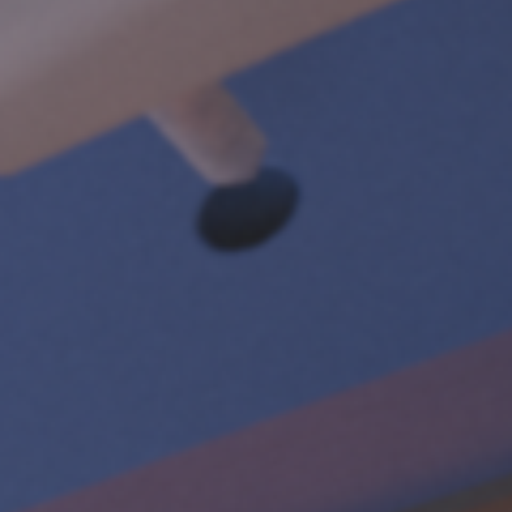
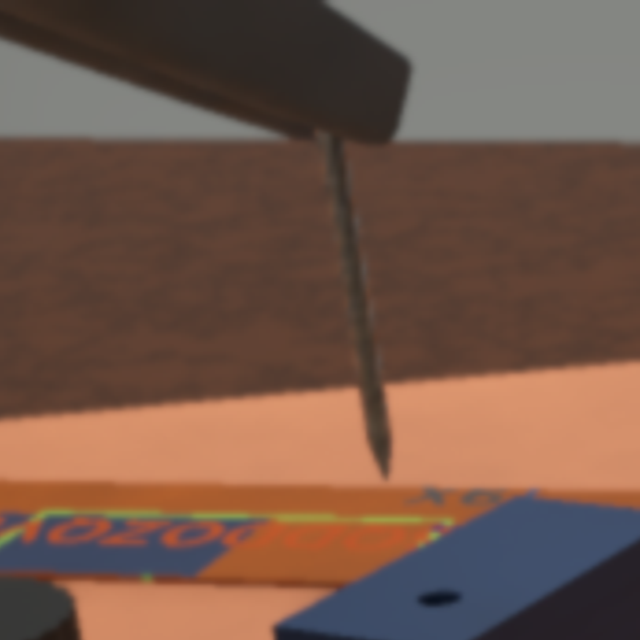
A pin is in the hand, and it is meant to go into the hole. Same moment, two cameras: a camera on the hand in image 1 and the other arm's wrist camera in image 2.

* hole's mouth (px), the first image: (246, 207)
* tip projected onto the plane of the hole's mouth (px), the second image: (399, 599)
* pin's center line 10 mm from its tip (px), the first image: (198, 115)
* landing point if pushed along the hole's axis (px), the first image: (303, 252)

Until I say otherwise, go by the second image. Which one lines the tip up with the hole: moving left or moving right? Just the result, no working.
right
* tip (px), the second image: (386, 480)
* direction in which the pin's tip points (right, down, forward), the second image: [0.13, 0.91, 0.39]
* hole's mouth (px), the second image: (439, 598)

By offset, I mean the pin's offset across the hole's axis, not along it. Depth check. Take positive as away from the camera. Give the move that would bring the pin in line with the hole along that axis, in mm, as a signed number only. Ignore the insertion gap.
-0.7

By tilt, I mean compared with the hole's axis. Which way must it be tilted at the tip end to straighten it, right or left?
left
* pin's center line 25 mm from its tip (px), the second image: (341, 203)
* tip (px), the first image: (250, 175)
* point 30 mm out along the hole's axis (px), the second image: (405, 277)

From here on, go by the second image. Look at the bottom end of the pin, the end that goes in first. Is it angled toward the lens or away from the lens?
toward

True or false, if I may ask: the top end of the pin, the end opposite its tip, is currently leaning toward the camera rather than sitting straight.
False
